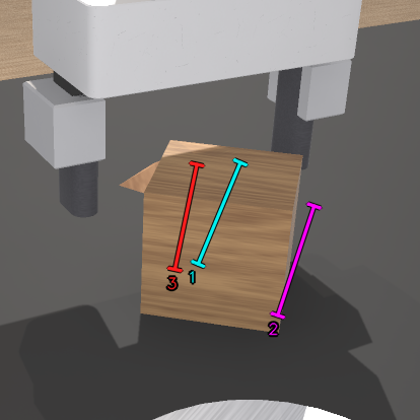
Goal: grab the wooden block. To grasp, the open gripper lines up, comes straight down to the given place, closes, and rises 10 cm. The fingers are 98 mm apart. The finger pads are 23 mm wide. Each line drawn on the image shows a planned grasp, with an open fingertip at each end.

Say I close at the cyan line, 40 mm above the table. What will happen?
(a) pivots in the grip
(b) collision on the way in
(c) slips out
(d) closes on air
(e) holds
e
